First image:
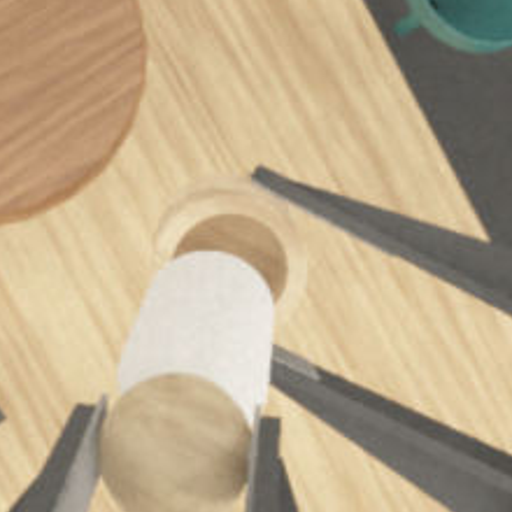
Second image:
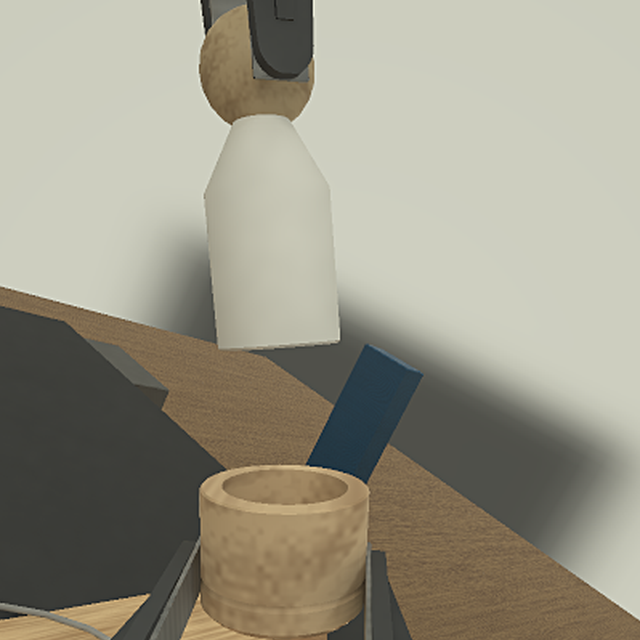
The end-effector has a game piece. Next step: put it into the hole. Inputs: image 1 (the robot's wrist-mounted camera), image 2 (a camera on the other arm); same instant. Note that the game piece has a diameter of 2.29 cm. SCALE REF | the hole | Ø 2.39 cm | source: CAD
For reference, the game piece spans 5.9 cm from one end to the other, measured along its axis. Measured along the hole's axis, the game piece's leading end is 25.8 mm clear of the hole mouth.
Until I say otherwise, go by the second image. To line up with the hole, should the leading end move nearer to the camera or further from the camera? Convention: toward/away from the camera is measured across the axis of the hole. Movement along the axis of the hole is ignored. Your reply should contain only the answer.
nearer
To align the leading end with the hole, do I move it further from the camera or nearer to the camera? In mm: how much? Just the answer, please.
4.0 mm nearer
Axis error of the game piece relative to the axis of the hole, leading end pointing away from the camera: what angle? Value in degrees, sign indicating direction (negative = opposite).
-4
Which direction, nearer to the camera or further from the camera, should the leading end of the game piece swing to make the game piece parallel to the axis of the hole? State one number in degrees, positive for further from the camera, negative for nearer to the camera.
4
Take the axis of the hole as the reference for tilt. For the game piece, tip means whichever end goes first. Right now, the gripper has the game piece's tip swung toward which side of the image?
Right
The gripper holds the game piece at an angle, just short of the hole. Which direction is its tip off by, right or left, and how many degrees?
Right, 6 degrees
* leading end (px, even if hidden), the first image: [209, 310]
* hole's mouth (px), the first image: [229, 270]
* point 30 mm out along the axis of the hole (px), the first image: [234, 318]
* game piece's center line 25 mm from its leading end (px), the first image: [194, 372]
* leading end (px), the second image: [279, 346]
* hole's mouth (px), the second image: [285, 485]
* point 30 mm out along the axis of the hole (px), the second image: [288, 325]
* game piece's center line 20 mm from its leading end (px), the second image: [270, 237]
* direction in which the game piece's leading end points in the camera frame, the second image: [0.07, 0.99, 0.14]
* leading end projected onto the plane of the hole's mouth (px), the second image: [277, 479]
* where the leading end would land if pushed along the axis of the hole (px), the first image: [208, 270]
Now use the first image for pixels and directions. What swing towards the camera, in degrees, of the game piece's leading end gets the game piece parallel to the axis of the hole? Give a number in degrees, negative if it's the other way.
-3
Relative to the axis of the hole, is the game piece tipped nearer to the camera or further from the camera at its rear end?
further
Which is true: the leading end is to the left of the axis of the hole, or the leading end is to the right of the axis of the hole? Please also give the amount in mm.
4.3 mm left
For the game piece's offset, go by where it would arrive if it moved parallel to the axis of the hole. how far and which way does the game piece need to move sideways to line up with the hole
4.3 mm right
